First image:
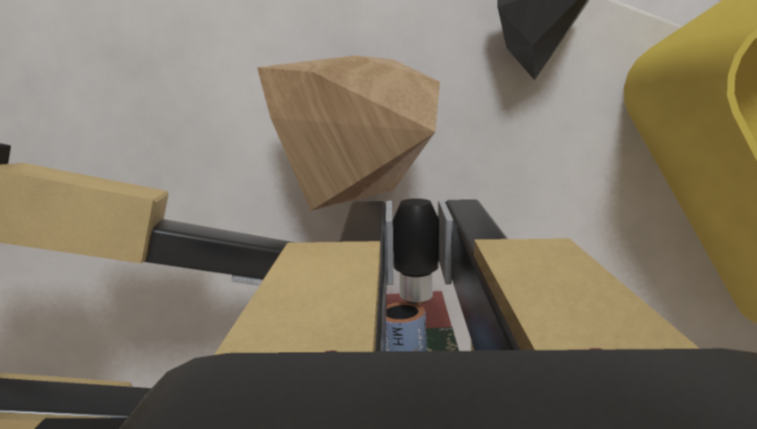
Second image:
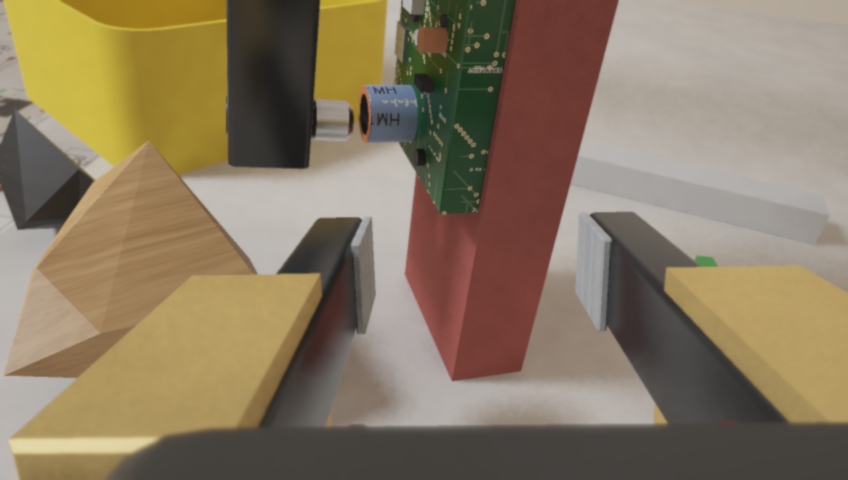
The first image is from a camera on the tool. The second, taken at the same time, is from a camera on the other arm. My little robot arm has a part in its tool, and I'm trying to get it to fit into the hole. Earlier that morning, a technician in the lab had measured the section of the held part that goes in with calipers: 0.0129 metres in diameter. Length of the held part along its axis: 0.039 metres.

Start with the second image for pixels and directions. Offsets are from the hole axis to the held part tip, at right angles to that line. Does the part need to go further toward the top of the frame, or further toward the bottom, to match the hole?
Further toward the top

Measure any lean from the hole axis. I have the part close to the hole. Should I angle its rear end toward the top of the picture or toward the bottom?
Bottom

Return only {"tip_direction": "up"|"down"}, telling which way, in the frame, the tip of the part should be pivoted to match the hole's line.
{"tip_direction": "up"}

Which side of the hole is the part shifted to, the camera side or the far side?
The far side, 7.6 mm.

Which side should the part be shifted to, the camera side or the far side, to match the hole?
The camera side, 7.6 mm.
